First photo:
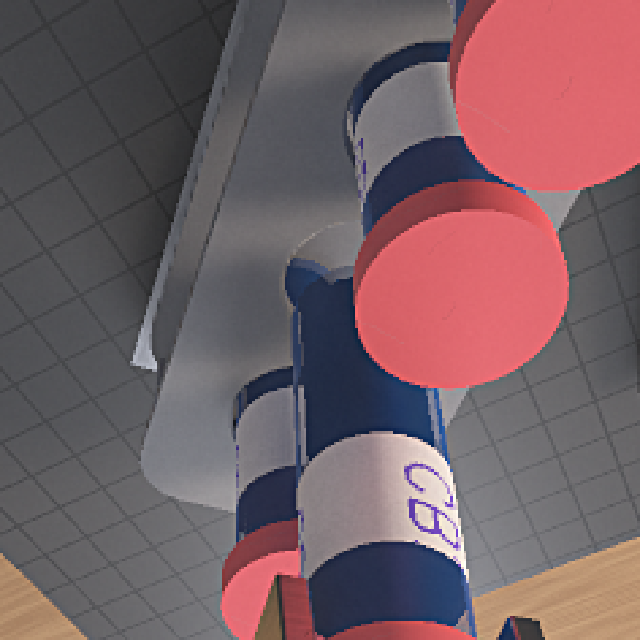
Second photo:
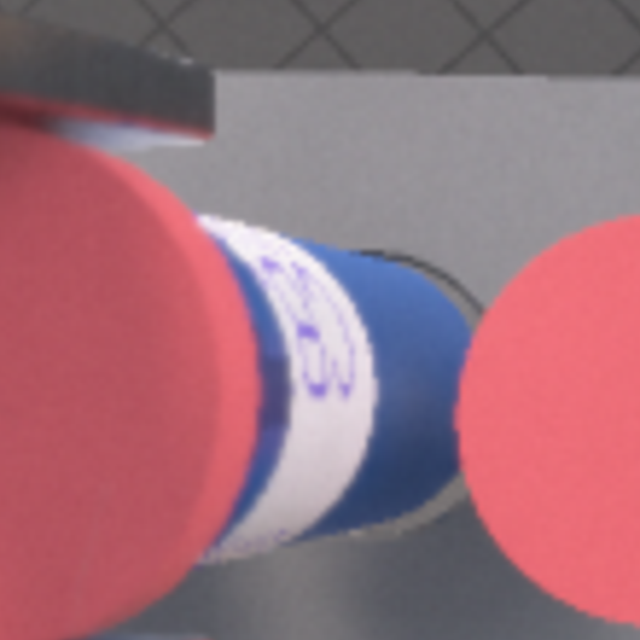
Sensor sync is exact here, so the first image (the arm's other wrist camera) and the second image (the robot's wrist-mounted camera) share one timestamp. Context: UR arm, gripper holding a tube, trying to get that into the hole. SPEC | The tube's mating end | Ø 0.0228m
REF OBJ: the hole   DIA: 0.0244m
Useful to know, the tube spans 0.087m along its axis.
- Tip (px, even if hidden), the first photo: (357, 319)
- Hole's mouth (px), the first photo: (353, 286)
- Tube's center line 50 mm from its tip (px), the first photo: (377, 524)
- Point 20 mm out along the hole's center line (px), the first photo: (360, 357)
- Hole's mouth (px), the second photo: (368, 396)
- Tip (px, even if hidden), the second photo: (354, 391)
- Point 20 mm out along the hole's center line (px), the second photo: (312, 397)
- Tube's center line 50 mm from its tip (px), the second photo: (179, 390)
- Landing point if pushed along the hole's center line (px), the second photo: (376, 391)
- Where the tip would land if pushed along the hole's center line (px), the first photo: (355, 291)
